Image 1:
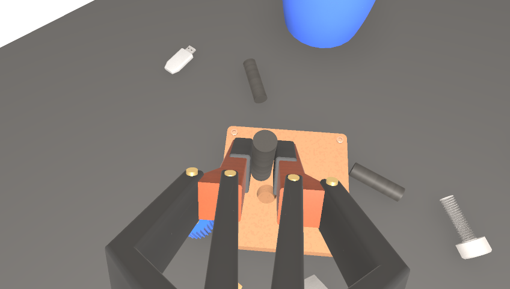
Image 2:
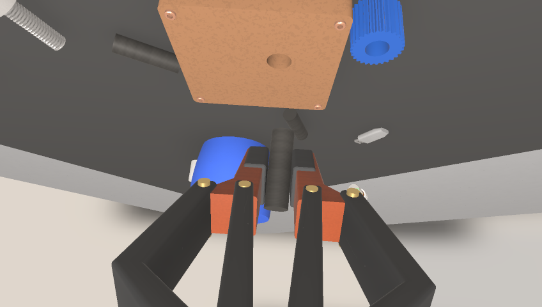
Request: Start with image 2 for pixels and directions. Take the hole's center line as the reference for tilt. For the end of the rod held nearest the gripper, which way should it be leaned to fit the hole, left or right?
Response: right
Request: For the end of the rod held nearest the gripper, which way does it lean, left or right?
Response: left
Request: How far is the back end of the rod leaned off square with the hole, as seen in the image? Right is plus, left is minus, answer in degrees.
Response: -2°
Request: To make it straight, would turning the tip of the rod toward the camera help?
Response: No
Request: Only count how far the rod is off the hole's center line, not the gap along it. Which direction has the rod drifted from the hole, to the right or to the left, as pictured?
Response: It has drifted to the right.
